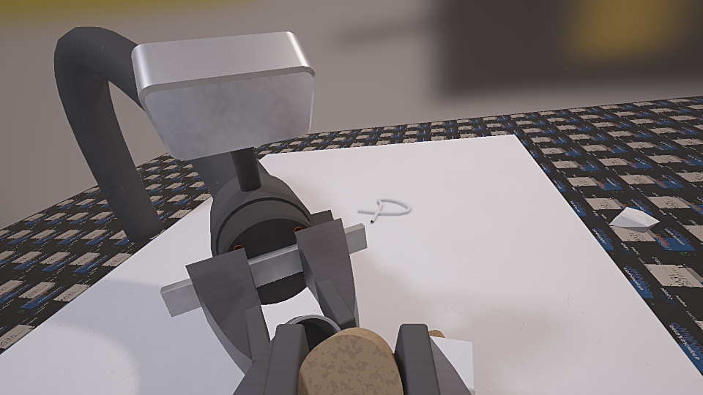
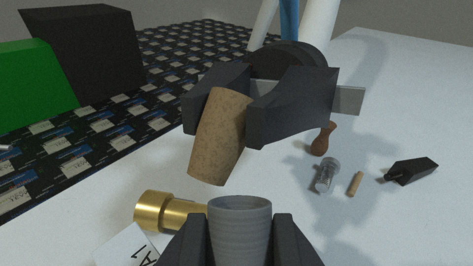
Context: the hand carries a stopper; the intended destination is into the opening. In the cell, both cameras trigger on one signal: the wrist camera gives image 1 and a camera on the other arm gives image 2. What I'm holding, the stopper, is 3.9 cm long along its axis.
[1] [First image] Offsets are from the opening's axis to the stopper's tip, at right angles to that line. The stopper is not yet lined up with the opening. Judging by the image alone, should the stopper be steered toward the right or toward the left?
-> Toward the left
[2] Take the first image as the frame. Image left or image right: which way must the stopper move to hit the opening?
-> Image left
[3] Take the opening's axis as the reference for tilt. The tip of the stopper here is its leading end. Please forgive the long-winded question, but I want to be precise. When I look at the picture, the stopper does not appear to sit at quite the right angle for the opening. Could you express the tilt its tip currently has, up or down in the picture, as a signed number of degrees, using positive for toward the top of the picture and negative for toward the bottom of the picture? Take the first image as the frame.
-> +8°
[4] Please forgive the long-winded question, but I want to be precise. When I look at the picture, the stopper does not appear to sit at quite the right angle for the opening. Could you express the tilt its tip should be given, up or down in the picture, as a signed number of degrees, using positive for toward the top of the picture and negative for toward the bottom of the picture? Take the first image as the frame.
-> -8°
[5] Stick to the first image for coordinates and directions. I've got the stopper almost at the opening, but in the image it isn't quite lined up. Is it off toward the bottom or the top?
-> bottom
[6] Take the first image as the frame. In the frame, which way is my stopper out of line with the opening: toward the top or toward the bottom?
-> bottom
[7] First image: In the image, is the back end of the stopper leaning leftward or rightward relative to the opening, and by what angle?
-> Leftward, 19°
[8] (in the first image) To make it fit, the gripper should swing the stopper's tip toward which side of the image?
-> Left
